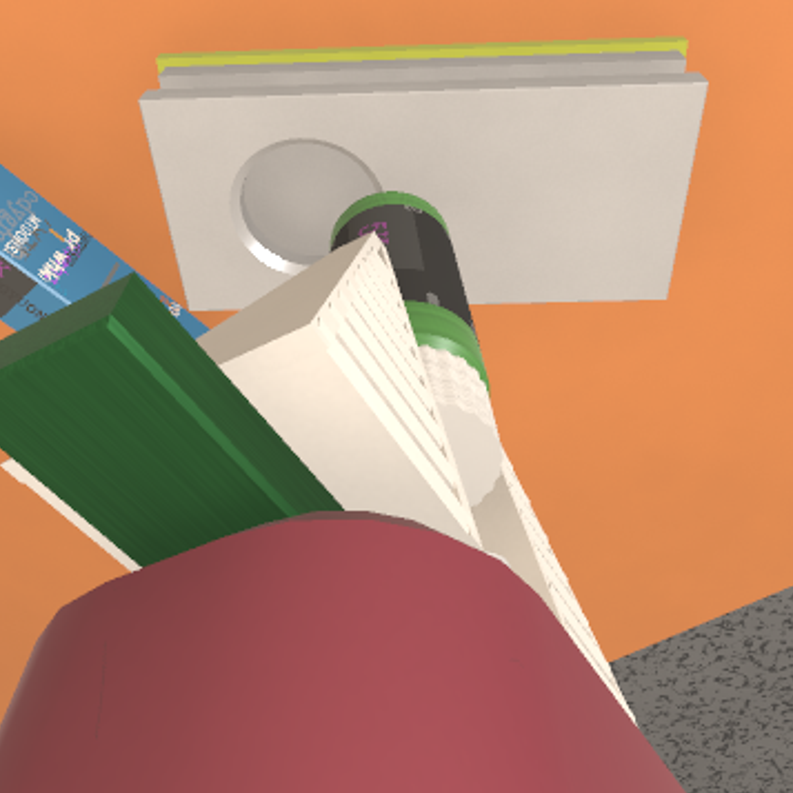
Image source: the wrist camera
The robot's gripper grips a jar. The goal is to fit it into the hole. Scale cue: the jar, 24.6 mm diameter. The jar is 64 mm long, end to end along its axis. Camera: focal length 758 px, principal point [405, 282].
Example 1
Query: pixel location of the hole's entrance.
[308, 212]

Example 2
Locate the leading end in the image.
[389, 241]

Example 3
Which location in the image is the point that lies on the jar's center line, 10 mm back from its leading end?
[392, 265]

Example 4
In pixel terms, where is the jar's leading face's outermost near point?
[397, 196]

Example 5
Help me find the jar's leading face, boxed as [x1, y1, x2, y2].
[339, 196, 438, 283]

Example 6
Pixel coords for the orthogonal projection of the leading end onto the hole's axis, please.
[300, 245]

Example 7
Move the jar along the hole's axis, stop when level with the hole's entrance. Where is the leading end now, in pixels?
[391, 208]

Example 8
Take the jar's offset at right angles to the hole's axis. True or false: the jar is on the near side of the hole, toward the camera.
True

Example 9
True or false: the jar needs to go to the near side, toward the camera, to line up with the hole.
False

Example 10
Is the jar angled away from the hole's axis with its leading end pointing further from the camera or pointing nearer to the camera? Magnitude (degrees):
3.0° further

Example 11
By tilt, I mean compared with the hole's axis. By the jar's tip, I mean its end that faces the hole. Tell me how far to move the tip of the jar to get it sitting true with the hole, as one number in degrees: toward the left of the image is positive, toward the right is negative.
-4.4°
